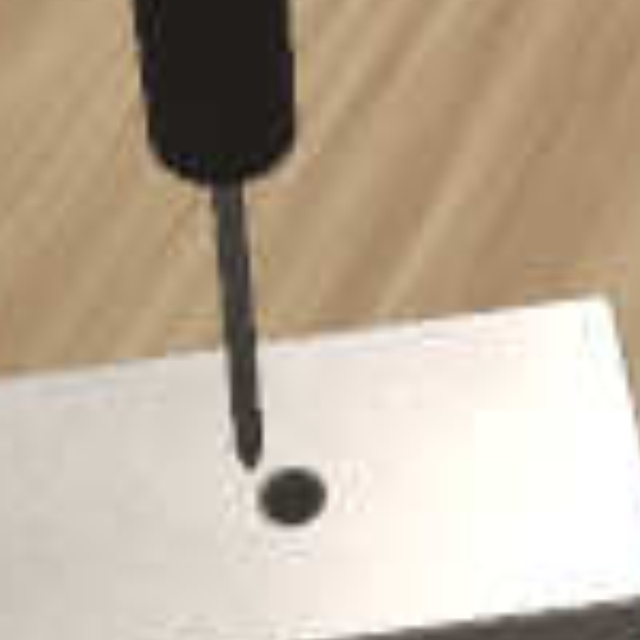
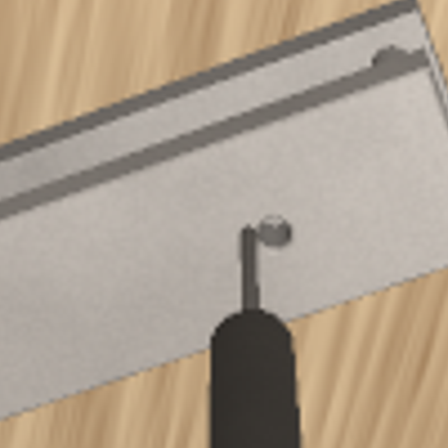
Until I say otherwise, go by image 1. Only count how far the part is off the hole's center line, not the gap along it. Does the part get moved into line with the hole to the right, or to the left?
right

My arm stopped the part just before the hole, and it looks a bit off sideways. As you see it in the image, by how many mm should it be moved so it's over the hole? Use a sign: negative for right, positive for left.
-2.4 mm

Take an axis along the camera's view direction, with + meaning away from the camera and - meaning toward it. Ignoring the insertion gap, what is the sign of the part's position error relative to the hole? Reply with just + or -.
+

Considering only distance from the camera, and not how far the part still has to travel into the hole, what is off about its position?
It is too far from the camera

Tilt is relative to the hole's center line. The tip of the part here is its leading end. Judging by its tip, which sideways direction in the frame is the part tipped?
Left

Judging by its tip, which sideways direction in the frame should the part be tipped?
Right

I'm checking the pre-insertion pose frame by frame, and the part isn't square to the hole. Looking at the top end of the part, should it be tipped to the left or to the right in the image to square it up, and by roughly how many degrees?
To the left, about 3°
